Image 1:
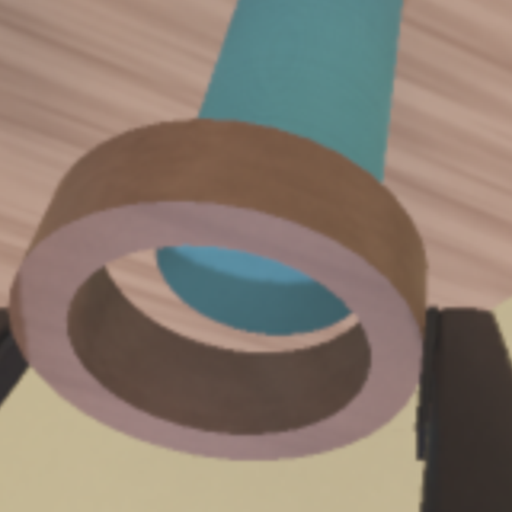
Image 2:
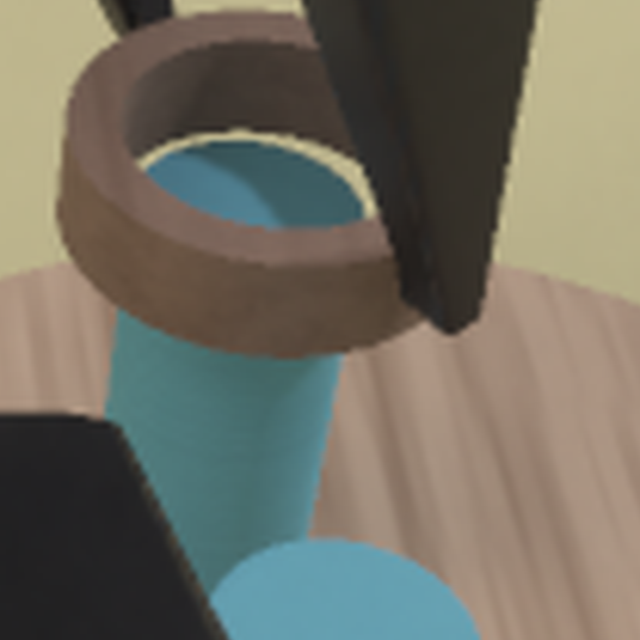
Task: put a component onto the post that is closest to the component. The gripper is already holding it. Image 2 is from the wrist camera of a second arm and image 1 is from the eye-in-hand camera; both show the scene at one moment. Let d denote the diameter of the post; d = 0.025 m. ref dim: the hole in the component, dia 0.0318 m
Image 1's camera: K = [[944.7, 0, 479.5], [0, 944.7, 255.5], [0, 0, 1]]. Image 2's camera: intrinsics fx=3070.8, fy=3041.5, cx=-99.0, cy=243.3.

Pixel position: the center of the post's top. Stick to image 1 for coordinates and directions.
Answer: [264, 267]

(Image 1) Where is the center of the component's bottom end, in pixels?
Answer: [242, 266]

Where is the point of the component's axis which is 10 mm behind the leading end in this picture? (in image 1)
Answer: [226, 332]

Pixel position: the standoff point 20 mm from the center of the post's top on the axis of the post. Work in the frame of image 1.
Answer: [233, 409]

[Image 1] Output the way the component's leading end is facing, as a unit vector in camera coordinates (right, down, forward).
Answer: [0.00, -0.71, 0.70]

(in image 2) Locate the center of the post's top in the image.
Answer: [249, 211]

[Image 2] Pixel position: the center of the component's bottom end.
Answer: [260, 224]

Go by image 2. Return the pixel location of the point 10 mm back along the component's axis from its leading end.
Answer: [271, 150]

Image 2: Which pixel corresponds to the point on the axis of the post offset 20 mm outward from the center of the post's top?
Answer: [273, 61]

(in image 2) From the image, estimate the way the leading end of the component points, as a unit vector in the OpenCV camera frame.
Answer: [-0.05, 0.76, 0.64]

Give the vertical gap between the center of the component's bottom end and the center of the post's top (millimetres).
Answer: 0 mm

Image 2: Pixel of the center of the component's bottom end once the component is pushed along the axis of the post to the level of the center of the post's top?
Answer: [259, 225]

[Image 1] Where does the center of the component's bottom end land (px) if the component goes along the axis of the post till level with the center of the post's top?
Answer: [243, 264]

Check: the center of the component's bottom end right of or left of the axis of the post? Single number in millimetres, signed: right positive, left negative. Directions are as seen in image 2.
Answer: 1
